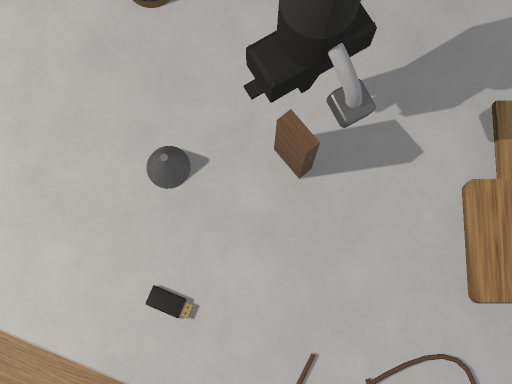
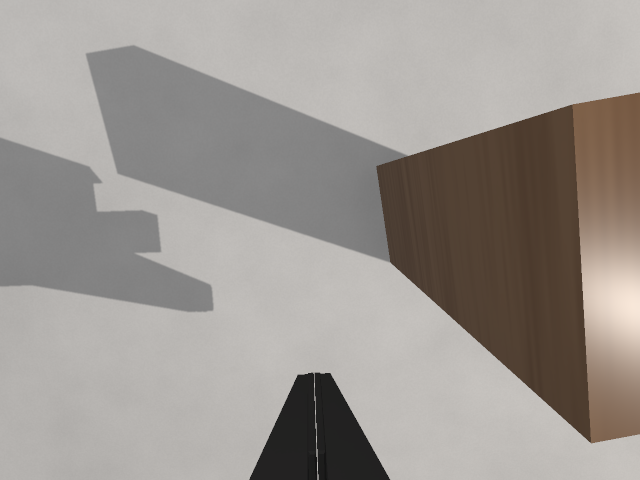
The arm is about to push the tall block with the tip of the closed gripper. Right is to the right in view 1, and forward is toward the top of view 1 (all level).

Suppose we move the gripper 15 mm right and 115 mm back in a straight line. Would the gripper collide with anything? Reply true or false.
true
